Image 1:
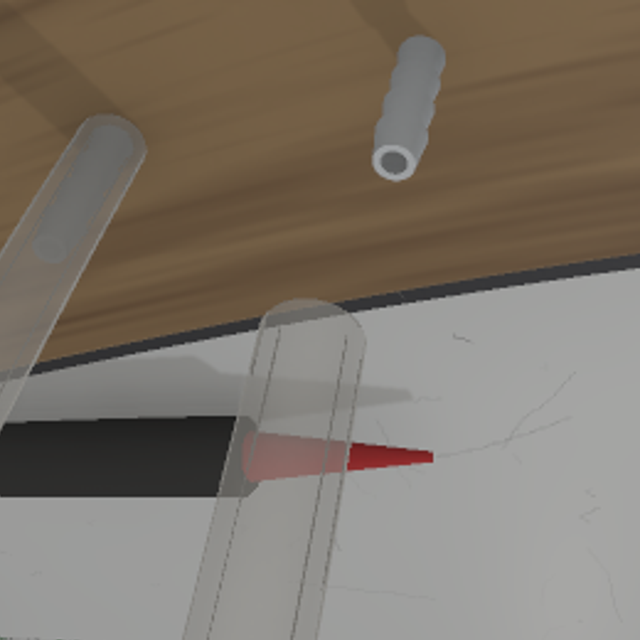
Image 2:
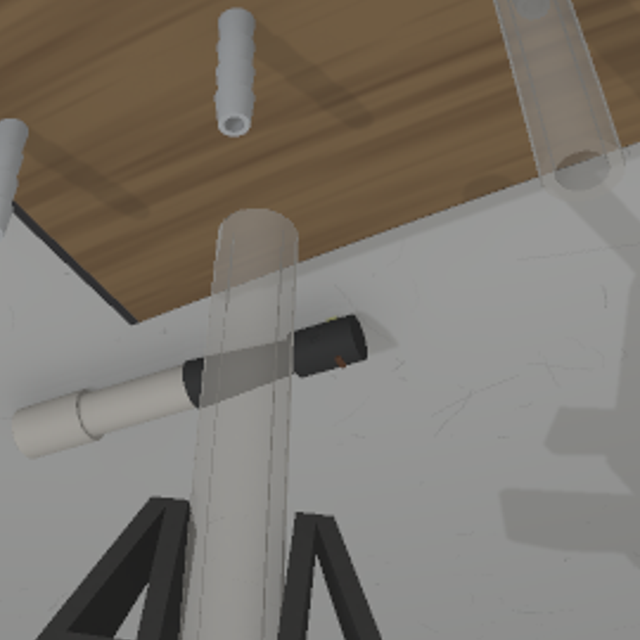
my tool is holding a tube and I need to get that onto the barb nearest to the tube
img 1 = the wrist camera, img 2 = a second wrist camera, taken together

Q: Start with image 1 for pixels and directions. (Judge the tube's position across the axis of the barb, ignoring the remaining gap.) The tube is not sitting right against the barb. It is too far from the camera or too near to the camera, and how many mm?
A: Too far from the camera, by 3.4 mm.
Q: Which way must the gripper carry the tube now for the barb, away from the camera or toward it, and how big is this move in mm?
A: Toward the camera, 3.4 mm.
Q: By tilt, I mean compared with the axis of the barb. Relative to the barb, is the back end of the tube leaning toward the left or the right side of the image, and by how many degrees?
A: Toward the right side, 3.8 degrees
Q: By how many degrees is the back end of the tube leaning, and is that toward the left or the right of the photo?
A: 3.8°, toward the right.
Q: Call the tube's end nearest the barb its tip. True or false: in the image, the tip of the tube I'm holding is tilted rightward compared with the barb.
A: False
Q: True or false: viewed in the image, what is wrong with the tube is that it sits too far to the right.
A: False
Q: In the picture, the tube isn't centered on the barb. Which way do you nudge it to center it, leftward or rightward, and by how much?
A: Rightward, 2.5 mm
